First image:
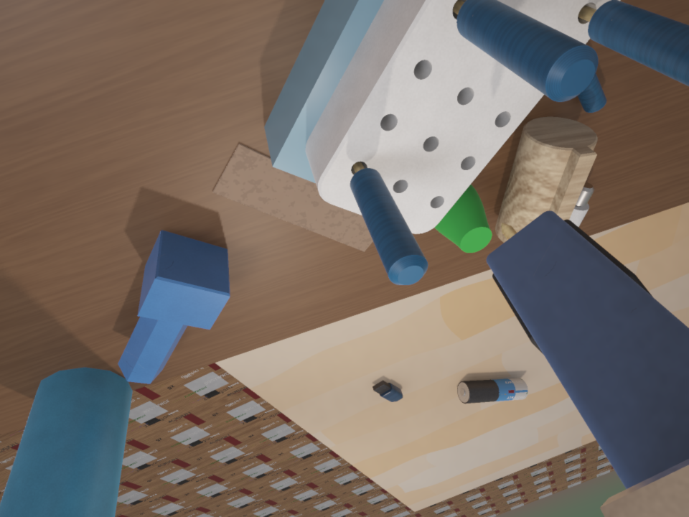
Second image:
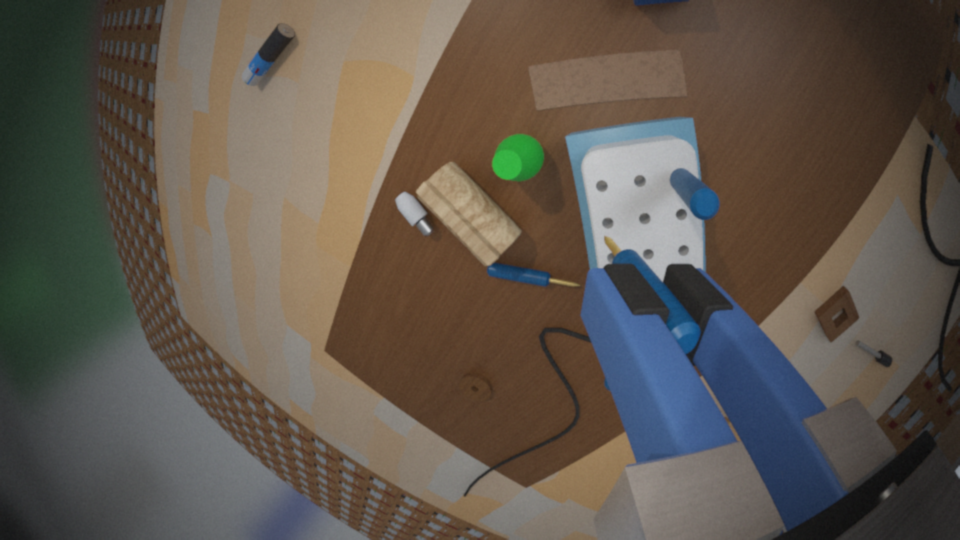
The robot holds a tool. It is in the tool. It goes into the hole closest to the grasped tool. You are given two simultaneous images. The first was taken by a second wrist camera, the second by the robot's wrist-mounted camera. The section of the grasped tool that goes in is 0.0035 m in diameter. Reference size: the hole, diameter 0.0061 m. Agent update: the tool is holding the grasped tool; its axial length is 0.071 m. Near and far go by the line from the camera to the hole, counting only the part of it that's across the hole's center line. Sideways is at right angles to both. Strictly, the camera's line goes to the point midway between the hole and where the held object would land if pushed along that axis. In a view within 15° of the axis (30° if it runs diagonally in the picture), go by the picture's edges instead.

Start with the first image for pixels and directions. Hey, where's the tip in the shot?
(502, 223)
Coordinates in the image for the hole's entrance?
(468, 163)
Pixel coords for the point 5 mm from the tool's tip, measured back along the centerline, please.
(507, 229)
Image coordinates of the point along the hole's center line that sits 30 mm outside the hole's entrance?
(507, 209)
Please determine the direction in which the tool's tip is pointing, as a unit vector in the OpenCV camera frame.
[0.00, -0.46, 0.89]
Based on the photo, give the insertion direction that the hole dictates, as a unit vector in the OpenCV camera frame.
[-0.23, -0.66, 0.71]
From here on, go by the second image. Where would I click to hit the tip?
(604, 236)
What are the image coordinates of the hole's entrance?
(607, 223)
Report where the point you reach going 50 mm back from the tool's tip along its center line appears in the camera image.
(654, 300)
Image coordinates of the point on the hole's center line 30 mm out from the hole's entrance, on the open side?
(607, 244)
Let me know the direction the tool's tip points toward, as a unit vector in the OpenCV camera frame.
[0.00, -0.46, 0.89]
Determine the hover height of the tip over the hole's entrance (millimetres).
32.0 mm
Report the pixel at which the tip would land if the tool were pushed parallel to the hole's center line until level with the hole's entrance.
(605, 214)
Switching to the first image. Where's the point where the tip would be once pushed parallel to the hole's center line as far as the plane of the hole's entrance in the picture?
(461, 173)
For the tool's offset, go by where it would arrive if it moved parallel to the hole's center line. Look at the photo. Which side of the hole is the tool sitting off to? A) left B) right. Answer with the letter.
A
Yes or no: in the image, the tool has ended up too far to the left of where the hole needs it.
Yes
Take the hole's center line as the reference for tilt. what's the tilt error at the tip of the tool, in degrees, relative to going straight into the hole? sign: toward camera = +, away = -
-20°
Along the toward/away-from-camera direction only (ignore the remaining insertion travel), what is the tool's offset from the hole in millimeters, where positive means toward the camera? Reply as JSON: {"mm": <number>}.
{"mm": -2.0}
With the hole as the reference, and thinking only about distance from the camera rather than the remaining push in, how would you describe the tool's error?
Further from the camera than the target
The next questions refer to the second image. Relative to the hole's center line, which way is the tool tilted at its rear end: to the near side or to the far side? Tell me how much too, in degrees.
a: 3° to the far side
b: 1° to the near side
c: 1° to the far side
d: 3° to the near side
a
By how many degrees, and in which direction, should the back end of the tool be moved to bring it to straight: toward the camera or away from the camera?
3°, toward the camera
